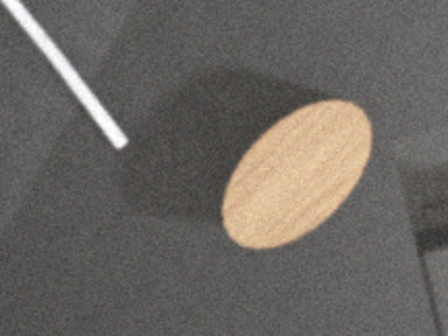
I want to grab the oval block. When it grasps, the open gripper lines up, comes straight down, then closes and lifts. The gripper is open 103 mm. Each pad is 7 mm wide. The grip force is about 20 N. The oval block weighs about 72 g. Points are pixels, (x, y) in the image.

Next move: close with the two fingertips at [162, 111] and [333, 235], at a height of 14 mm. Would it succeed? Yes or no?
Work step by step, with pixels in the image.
Way in: clear.
The fingers overlap it by 26 mm from their tips.
Width at the pads: 44 mm
Once gripped, the pads press on it about 15° from head-on.
Weight: about 72 g
Center of mass: [300, 169], 17 mm horizontally from the middle of where it's gripped
The pads can hold that.
Answer: Yes
